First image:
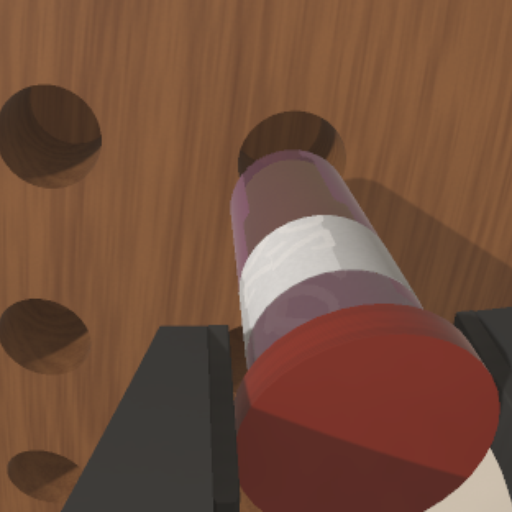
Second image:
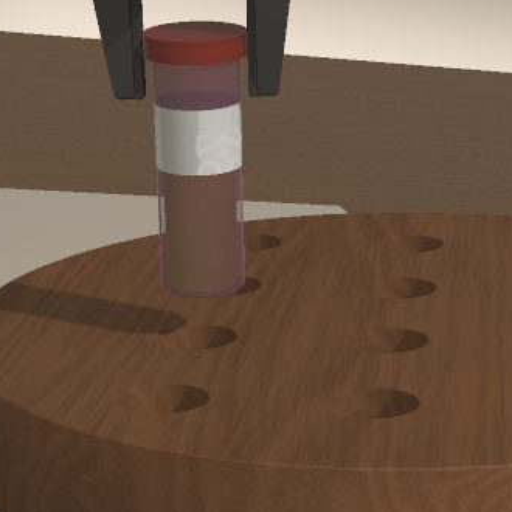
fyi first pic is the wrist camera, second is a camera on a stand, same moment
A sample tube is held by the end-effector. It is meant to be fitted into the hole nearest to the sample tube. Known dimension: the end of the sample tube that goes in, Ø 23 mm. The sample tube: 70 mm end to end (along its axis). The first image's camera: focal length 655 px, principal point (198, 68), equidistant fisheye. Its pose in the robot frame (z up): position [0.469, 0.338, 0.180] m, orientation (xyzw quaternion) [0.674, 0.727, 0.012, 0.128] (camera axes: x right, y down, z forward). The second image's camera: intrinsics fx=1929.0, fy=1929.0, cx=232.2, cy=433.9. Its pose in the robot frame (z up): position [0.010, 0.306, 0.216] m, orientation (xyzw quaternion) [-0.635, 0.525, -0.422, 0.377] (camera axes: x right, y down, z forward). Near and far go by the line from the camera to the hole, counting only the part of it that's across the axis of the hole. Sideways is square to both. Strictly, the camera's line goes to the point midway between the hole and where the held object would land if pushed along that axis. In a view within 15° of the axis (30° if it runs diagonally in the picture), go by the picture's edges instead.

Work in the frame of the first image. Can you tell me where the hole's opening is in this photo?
(292, 163)
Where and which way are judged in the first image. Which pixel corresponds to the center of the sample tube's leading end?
(288, 204)
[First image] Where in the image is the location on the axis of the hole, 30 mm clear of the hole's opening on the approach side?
(315, 224)
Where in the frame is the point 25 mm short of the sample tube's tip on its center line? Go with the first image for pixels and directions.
(308, 259)
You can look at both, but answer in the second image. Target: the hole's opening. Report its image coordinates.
(195, 336)
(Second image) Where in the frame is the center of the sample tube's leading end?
(203, 286)
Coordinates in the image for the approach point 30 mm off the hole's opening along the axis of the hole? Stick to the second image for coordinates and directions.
(191, 230)
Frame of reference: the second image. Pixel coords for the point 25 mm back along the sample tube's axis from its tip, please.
(200, 198)
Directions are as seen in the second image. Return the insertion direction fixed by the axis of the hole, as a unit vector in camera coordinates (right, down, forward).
[0.03, 0.94, 0.34]
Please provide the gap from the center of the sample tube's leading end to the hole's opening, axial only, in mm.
13.4 mm
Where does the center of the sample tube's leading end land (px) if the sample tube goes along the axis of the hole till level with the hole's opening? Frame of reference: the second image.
(204, 333)
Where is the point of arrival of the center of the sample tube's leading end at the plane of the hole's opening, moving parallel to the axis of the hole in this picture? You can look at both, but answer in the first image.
(280, 179)
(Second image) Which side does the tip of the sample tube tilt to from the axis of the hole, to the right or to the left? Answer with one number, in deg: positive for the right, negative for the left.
0
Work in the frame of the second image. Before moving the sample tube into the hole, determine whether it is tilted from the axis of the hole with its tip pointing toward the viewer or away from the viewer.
away
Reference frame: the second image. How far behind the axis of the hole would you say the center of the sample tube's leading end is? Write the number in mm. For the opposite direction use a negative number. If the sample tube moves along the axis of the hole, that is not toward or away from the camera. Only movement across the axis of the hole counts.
+3.4
